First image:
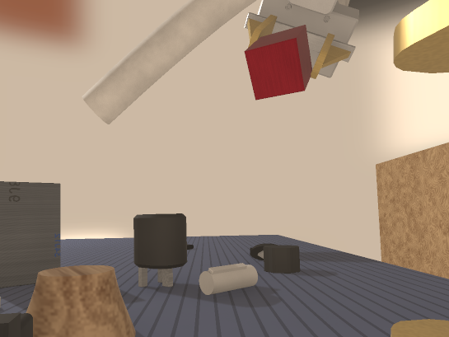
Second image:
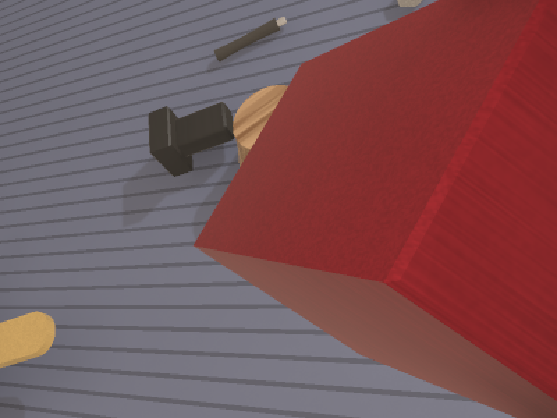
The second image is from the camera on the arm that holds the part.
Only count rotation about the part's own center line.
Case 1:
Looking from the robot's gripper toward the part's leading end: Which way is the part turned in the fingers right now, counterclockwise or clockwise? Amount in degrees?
32° clockwise

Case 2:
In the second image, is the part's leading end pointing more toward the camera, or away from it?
away

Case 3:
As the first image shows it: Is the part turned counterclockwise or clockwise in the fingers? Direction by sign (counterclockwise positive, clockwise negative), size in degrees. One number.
32
